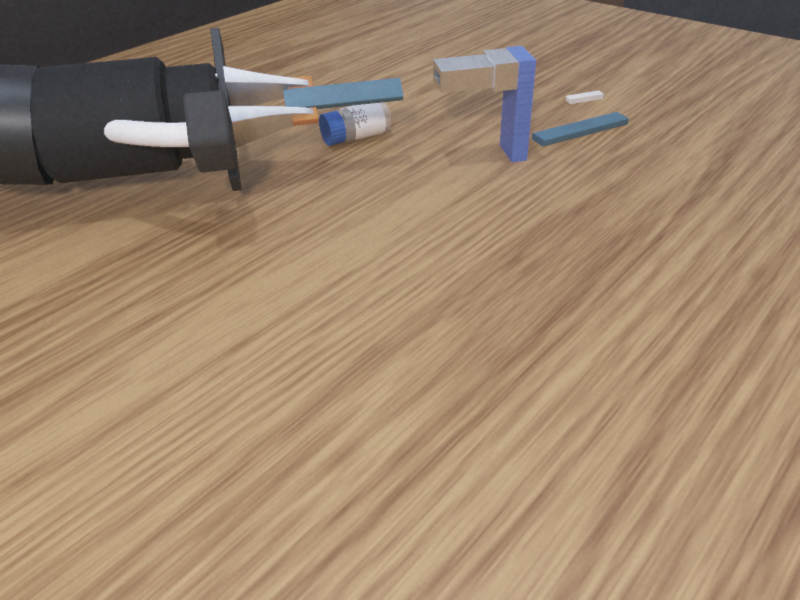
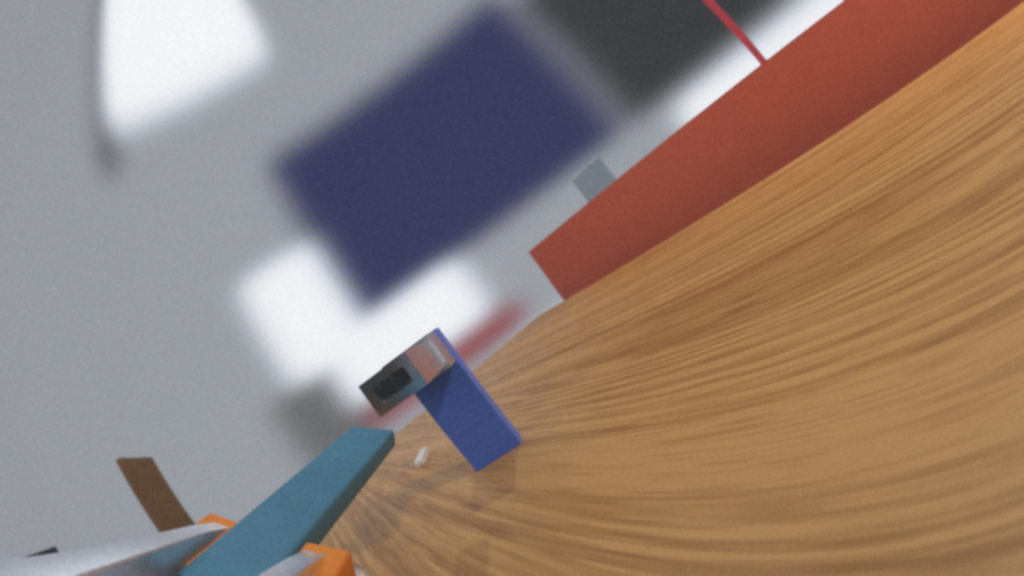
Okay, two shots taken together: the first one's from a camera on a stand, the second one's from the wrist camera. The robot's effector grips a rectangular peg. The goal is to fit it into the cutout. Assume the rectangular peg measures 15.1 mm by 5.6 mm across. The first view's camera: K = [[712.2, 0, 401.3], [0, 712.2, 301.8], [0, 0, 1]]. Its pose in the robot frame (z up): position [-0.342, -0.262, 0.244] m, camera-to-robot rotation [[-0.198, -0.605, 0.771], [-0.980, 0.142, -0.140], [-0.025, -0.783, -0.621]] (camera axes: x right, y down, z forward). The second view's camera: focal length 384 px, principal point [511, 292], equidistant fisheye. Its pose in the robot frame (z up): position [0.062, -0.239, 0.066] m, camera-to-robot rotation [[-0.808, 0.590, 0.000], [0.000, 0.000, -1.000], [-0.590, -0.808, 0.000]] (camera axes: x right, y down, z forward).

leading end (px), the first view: [401, 89]
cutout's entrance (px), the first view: [437, 75]
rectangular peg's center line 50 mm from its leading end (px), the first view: [329, 96]
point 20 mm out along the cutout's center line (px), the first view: [408, 78]
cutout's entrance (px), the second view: [391, 385]
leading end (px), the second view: [372, 436]
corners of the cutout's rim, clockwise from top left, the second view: [370, 389], [402, 365], [414, 381], [381, 404]
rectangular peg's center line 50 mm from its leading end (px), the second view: [296, 515]
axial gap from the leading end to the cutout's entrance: 23.5 mm
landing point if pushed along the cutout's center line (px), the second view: [393, 415]
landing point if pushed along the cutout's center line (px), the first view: [434, 85]

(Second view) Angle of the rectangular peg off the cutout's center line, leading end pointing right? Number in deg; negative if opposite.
0.0

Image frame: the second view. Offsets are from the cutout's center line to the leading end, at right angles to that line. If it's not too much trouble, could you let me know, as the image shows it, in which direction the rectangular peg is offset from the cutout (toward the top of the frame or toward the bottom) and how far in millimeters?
Toward the bottom of the frame, 11.6 mm

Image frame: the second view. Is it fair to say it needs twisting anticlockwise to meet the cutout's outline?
Yes

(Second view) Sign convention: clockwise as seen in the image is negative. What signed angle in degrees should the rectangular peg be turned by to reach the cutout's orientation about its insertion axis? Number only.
36.1

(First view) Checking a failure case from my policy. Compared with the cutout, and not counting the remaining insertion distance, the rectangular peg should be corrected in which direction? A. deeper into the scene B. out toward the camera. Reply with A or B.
B

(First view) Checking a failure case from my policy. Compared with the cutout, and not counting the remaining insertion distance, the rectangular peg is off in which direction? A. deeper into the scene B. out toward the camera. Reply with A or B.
A
